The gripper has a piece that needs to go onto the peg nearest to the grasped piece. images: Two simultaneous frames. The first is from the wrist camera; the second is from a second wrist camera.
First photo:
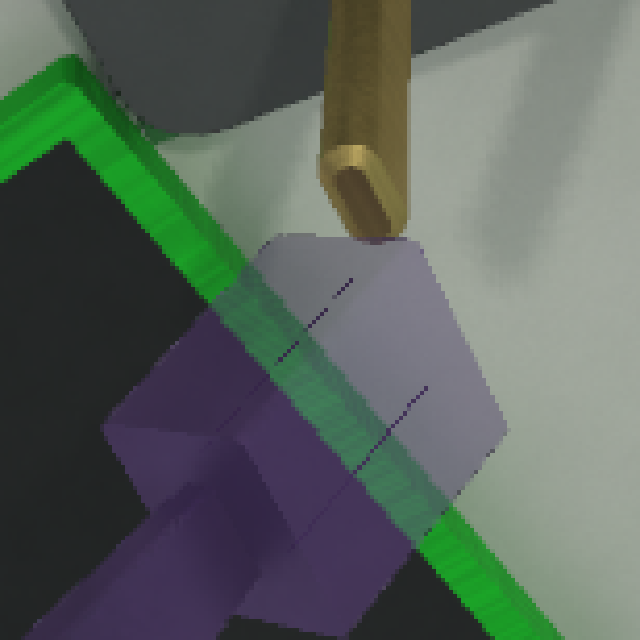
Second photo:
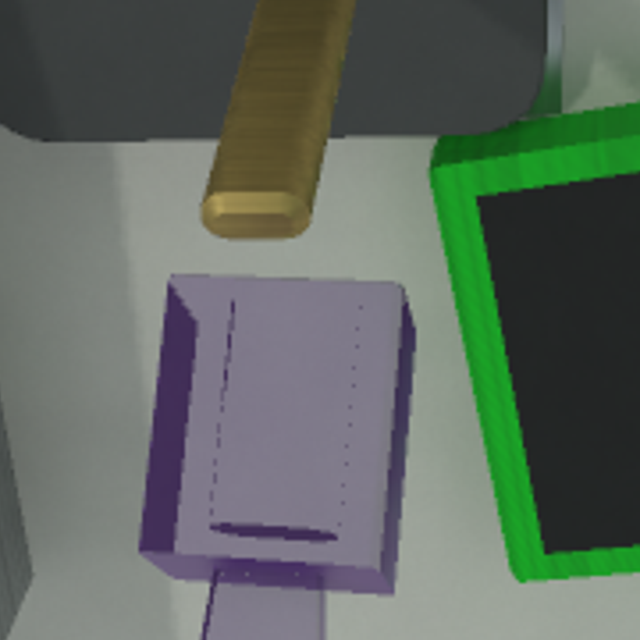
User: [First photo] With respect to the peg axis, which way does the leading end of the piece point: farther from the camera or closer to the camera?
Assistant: Closer

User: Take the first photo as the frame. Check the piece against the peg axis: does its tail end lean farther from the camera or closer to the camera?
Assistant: Farther

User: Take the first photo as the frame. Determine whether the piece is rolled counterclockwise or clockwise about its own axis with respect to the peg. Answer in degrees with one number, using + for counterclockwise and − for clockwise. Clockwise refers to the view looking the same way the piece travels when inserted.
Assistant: -1

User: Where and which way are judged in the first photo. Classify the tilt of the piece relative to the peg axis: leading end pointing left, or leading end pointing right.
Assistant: Right

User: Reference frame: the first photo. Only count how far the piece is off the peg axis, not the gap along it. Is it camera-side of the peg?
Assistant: No.

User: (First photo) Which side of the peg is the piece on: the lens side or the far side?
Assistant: the far side

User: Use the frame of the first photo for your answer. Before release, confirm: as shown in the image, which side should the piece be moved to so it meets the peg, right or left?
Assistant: Left

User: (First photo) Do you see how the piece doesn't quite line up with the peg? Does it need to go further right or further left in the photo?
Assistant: It needs to go further left.

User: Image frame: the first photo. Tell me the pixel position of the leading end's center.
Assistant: (390, 331)

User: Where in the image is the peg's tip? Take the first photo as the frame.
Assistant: (362, 203)

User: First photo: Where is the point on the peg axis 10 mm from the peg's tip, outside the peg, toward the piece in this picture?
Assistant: (359, 280)

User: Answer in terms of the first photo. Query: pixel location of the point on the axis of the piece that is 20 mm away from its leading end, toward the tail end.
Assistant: (227, 523)

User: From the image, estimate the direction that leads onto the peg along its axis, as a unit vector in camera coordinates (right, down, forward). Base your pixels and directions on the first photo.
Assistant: [0.25, -0.57, 0.78]

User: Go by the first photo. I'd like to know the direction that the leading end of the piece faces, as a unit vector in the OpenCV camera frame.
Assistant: [0.66, -0.63, 0.41]

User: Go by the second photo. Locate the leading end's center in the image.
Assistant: (296, 303)

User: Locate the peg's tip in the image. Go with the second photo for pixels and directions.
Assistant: (252, 225)

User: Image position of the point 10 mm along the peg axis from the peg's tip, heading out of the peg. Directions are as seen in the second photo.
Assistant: (233, 306)

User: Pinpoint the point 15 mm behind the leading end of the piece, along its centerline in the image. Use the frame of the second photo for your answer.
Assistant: (277, 498)

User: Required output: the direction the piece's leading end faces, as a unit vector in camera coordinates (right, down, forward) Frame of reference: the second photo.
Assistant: [0.10, -0.98, 0.17]

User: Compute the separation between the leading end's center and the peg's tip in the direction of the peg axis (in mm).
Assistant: 9.8

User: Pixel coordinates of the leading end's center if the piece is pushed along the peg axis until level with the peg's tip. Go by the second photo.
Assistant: (312, 223)

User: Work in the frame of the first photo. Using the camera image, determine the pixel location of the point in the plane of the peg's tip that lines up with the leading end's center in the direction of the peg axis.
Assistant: (392, 253)

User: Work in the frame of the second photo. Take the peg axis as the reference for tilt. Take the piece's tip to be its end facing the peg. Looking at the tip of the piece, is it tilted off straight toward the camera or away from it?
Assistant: Toward

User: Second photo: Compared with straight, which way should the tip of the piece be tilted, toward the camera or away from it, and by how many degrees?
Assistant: Away from the camera, 32°
